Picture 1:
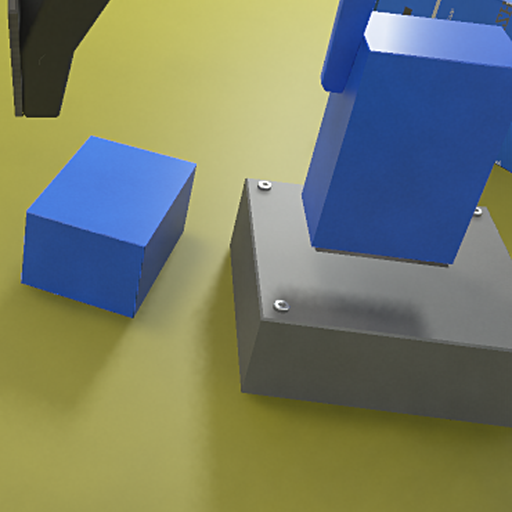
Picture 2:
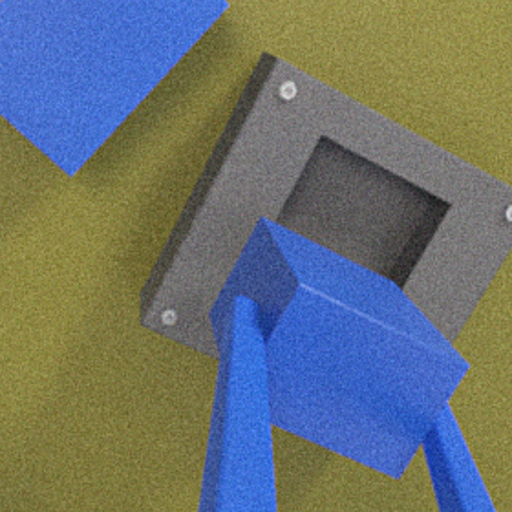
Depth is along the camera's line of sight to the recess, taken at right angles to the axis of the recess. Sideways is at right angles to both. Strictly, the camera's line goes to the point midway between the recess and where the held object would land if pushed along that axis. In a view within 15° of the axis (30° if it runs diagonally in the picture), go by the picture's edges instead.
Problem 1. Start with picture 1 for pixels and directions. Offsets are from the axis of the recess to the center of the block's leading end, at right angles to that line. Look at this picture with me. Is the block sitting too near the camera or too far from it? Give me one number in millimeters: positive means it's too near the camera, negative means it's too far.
+22.7 mm
